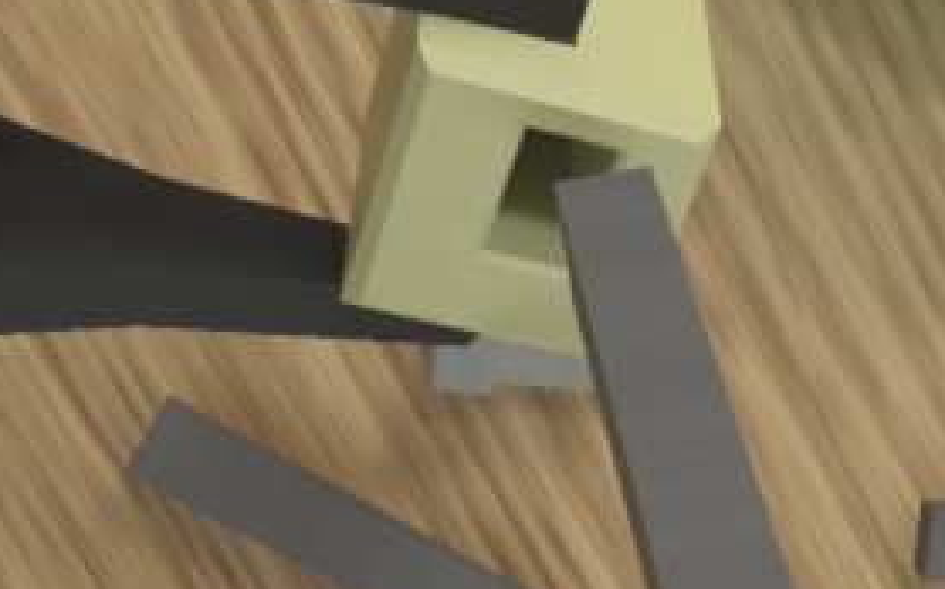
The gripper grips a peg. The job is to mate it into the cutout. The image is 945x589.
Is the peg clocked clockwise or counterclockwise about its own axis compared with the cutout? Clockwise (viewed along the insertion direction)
counterclockwise

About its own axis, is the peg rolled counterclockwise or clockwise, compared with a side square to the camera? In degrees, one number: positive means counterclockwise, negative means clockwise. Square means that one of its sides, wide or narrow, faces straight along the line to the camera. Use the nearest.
-6.8

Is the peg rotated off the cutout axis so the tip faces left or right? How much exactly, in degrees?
7.5° left

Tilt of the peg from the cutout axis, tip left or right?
left

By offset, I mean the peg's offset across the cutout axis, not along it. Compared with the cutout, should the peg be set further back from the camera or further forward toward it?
Further back

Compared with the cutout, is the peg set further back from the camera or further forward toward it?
Further forward

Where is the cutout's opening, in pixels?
(550, 205)

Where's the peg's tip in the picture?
(611, 238)

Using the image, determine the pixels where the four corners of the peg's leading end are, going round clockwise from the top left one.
(553, 182), (650, 165), (666, 290), (574, 308)

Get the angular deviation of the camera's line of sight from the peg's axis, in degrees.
35.6

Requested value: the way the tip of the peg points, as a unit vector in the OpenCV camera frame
[-0.24, -0.60, 0.76]

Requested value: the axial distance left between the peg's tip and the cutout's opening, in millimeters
12.6

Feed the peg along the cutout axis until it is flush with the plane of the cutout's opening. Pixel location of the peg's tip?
(607, 170)
